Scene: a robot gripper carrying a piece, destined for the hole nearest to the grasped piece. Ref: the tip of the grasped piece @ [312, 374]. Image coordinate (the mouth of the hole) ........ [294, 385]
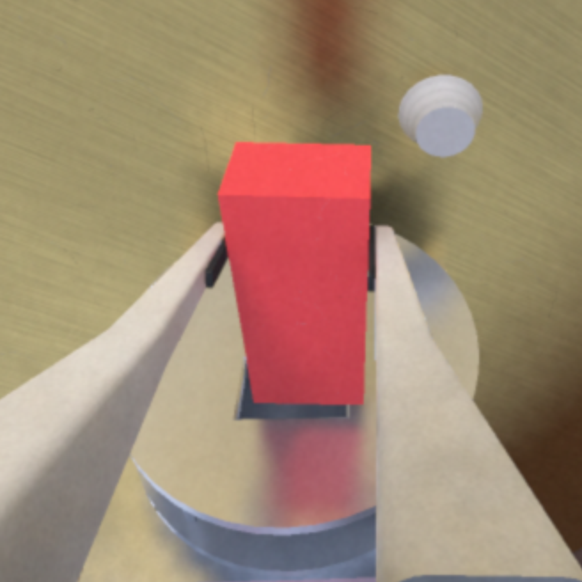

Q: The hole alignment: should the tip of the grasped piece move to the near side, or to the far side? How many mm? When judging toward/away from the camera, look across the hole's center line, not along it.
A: 1.2 mm to the far side

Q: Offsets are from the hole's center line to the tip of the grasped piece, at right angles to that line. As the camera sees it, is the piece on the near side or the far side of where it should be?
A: the near side

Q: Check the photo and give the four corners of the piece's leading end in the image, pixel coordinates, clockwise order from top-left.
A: [264, 345], [365, 348], [363, 404], [253, 402]

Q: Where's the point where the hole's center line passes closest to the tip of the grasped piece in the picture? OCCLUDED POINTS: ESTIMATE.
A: [293, 373]

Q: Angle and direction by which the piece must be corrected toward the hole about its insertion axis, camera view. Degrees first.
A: 2.4° counterclockwise

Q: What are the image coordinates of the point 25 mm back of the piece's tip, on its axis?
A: [309, 328]

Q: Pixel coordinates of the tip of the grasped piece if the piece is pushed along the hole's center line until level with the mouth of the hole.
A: [312, 386]

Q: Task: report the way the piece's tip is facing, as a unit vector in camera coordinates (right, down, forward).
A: [-0.03, 0.80, 0.60]

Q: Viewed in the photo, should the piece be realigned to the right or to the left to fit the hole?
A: Left

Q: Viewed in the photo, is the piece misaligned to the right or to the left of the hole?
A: Right

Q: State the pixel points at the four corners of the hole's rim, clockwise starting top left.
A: [245, 358], [346, 356], [346, 415], [236, 417]

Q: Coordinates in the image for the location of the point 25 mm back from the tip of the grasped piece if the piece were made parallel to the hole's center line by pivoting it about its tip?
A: [309, 328]
